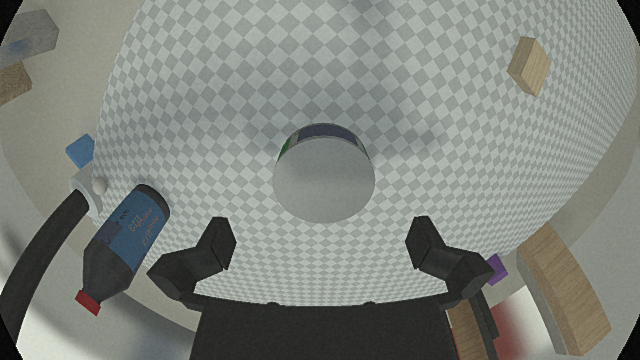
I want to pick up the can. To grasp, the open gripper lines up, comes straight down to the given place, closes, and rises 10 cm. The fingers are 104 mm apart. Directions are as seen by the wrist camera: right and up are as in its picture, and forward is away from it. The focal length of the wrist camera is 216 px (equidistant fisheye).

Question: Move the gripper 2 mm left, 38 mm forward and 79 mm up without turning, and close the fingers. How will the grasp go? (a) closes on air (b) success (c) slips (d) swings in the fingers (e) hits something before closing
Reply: a

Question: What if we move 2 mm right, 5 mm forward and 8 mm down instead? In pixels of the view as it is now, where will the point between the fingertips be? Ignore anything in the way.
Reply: (324, 244)

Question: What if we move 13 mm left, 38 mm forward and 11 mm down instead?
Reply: (302, 234)
